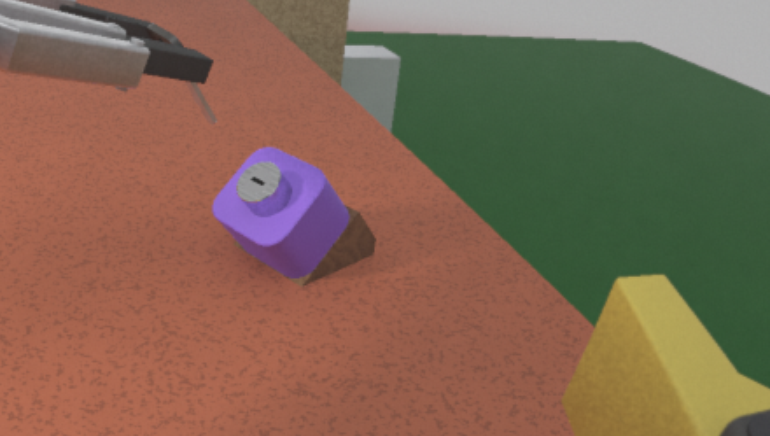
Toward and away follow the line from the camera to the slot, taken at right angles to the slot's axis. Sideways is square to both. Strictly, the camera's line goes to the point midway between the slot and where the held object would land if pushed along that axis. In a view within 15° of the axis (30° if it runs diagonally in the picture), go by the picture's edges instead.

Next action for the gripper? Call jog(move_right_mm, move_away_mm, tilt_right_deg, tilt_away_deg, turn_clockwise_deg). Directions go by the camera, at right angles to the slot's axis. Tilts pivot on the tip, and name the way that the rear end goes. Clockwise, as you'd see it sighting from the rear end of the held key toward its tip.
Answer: jog(0.0, -1.0, -6, 1, -5)
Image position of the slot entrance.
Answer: [258, 181]
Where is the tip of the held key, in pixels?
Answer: [212, 122]
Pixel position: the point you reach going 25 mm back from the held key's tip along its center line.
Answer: [189, 82]
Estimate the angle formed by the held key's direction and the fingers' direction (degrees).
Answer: 38 degrees
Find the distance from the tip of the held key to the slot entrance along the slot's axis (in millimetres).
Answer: 43.6 mm
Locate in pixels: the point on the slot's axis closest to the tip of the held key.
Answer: [213, 124]
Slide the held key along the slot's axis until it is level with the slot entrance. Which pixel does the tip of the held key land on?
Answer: [257, 179]
